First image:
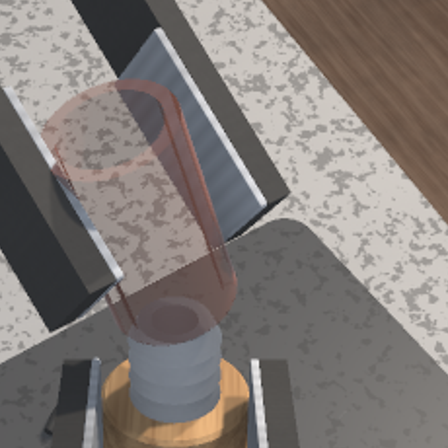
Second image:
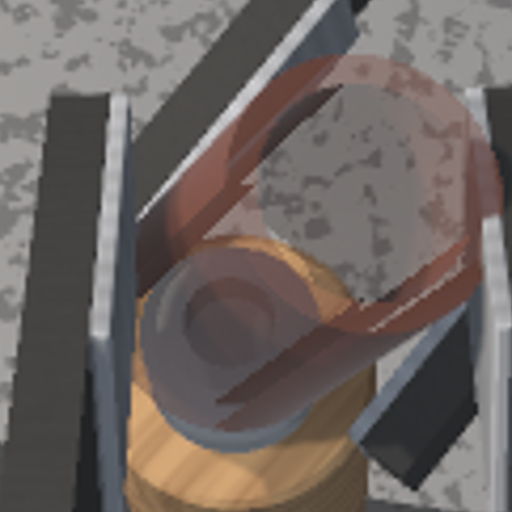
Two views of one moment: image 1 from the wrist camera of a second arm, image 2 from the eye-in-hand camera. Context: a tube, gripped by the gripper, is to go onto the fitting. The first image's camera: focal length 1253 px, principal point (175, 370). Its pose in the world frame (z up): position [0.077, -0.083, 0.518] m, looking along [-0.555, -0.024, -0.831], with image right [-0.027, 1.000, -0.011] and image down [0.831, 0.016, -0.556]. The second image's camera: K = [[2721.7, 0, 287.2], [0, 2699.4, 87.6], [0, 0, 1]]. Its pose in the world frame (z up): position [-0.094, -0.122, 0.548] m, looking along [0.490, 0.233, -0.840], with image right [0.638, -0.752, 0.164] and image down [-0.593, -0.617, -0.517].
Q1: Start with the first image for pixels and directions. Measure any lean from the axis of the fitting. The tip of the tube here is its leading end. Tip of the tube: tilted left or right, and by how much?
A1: Right by 14°
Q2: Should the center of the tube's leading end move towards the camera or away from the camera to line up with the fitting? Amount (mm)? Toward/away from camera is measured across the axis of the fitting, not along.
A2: Towards, 0.1 mm
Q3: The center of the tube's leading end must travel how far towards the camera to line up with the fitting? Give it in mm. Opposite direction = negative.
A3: 0.1
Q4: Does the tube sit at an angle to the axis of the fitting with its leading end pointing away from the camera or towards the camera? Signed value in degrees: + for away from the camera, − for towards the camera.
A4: 10
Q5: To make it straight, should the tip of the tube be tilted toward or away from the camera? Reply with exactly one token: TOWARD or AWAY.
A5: TOWARD
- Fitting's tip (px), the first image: (174, 319)
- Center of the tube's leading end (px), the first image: (174, 296)
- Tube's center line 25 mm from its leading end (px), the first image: (117, 151)
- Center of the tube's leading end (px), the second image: (226, 309)
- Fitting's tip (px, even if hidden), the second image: (229, 322)
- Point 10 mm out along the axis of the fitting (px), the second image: (224, 280)
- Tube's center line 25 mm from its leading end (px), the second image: (348, 207)
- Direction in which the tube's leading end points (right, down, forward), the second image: [-0.29, 0.31, 0.91]
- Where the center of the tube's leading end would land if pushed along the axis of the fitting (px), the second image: (228, 323)
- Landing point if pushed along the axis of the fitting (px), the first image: (174, 318)
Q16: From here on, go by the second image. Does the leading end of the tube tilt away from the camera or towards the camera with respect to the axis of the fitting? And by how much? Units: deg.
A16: Away, 4°
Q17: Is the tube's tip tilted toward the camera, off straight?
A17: No.
